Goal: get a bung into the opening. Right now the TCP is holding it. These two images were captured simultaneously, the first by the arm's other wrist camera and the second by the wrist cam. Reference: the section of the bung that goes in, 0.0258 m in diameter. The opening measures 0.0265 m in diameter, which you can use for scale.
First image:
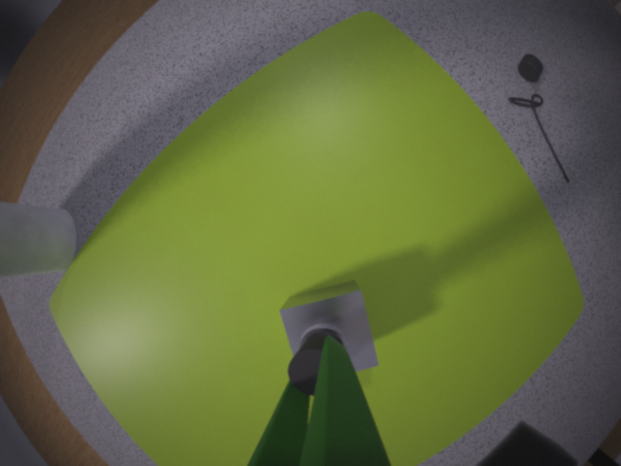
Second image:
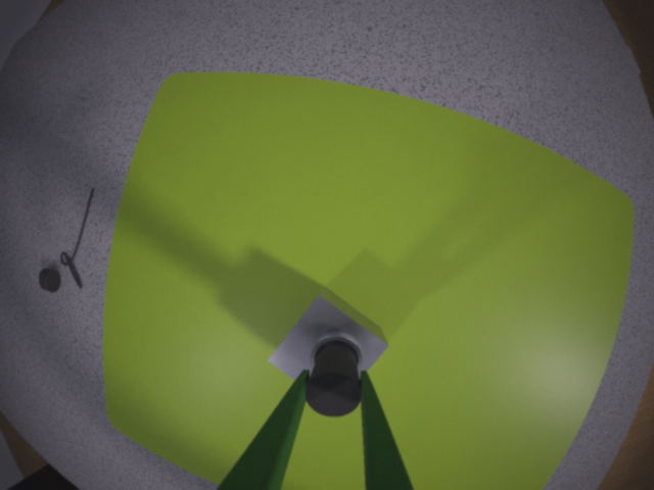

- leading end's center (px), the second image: [336, 363]
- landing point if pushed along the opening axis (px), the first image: [321, 350]
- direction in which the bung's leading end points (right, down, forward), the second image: [0.08, -0.07, 0.99]
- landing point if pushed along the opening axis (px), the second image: [336, 362]
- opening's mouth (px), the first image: [323, 350]
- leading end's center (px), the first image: [321, 350]
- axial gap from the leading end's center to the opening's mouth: 1.3 mm
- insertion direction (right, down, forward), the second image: [0.08, 0.03, 1.00]
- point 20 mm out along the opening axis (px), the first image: [322, 364]
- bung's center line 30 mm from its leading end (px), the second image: [333, 391]
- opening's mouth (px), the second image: [336, 360]
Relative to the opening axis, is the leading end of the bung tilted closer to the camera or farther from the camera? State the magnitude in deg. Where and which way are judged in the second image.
closer, 6°
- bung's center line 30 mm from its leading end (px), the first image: [315, 369]
